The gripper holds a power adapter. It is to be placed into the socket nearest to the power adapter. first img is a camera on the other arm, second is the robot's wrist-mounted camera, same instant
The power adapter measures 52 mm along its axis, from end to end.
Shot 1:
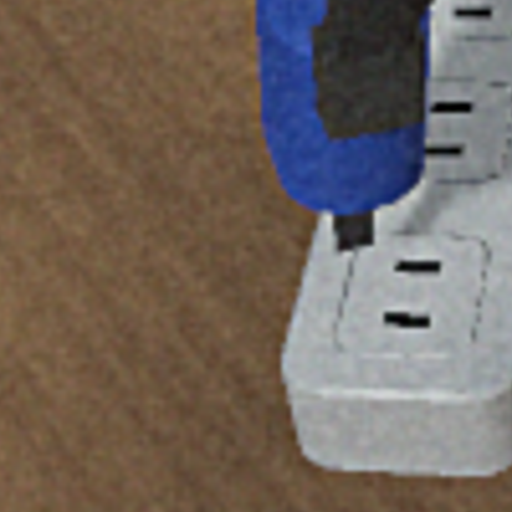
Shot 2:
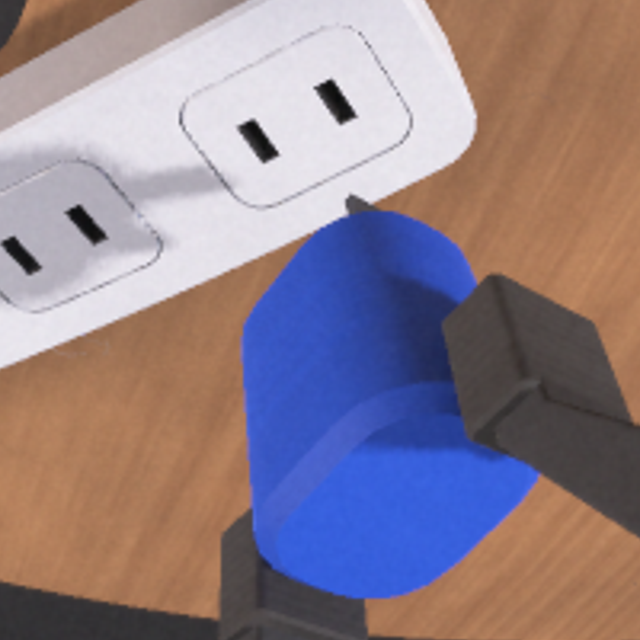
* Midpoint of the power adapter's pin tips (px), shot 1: (343,218)
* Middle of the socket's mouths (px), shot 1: (412,293)
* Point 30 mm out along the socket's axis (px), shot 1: (394,158)
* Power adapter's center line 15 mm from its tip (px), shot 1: (342,155)
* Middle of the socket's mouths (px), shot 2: (296,122)
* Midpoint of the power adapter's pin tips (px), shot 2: (338,241)
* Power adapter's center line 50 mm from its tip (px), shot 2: (399,501)
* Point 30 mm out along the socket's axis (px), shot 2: (314,260)
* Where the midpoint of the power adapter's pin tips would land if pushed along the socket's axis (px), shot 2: (327,170)
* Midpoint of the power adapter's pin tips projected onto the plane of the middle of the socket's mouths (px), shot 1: (355,289)

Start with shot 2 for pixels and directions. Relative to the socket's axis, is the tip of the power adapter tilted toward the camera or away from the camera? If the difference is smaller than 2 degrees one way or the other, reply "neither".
Away

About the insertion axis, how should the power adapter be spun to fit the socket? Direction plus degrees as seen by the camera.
CW 26°

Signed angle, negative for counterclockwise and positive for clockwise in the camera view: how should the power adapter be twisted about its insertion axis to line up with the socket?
26°

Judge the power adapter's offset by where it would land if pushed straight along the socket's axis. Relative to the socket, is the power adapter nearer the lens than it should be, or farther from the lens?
Farther

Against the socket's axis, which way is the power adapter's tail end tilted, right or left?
Right

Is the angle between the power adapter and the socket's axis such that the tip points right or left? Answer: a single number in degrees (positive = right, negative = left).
-2

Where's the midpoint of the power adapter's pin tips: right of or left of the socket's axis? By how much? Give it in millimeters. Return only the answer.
Right, 3.4 mm
